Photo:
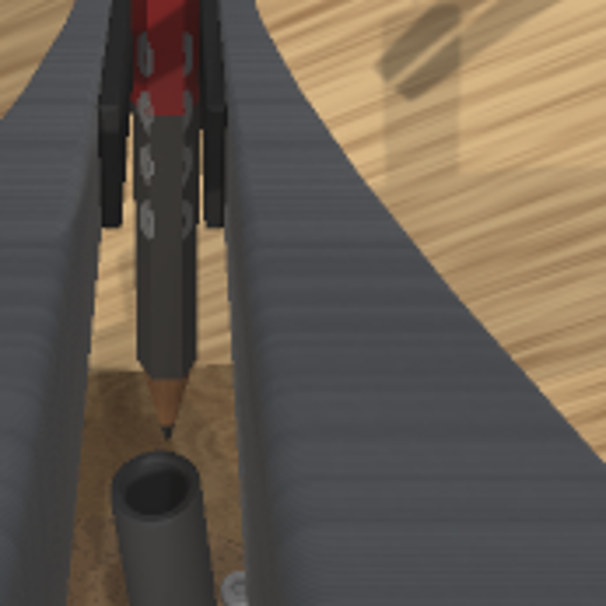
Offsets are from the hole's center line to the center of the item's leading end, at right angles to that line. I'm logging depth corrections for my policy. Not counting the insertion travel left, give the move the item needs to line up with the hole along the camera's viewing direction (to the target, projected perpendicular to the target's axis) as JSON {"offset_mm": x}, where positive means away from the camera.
{"offset_mm": -4.6}
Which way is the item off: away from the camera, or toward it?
away
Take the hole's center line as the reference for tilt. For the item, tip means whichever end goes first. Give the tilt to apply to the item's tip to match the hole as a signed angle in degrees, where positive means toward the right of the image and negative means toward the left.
+6°
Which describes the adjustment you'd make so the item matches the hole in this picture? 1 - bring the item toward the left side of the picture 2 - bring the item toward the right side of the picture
1
